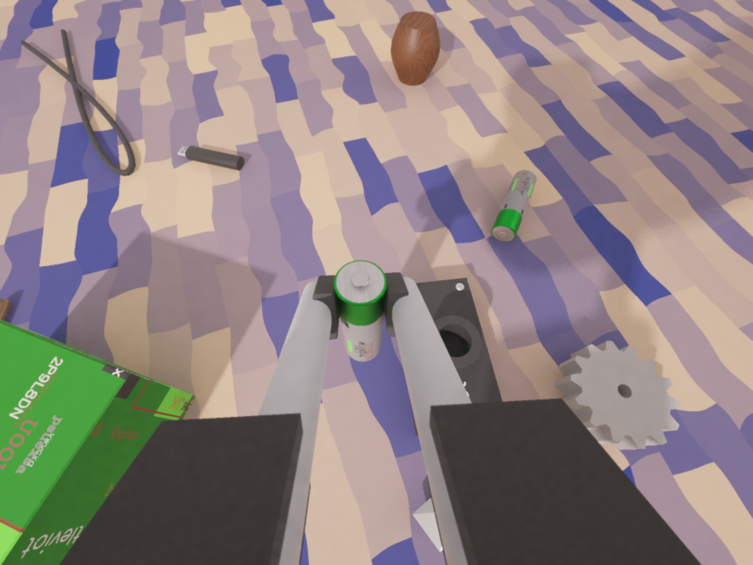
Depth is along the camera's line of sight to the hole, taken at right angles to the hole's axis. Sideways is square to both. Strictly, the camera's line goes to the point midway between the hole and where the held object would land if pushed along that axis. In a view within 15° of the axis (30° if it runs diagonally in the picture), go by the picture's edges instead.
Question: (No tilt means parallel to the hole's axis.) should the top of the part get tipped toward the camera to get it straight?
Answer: yes
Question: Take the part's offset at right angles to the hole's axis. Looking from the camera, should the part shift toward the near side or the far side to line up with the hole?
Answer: Far side
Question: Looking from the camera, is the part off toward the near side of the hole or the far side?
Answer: Near side
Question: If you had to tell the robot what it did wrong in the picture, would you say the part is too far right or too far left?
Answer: I'd say it's too far left.
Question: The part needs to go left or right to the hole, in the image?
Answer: Right
